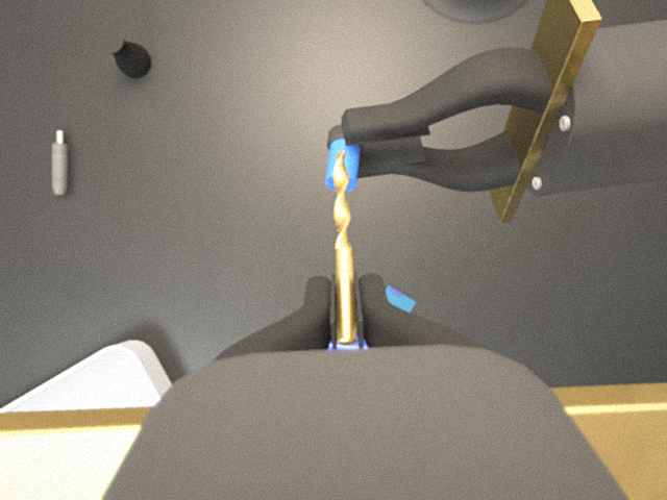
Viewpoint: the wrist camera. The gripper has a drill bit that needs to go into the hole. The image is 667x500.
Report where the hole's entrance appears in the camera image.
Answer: [341, 183]
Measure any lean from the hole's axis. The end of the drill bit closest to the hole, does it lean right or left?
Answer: It leans left.
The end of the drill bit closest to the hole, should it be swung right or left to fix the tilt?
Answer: It should be swung right.
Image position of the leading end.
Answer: [340, 155]
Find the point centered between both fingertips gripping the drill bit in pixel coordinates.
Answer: [345, 292]
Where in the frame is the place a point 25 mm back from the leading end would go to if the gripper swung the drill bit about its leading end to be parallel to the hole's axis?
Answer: [332, 221]
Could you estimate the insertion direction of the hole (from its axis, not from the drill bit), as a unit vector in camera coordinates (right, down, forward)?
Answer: [0.10, -0.87, 0.48]
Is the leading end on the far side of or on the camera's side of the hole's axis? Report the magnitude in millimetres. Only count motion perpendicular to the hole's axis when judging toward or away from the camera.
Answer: 25.6 mm to the camera's side
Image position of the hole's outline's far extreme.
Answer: [340, 188]
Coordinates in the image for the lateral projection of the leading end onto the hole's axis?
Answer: [338, 200]
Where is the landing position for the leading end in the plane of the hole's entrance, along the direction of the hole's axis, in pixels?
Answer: [342, 136]
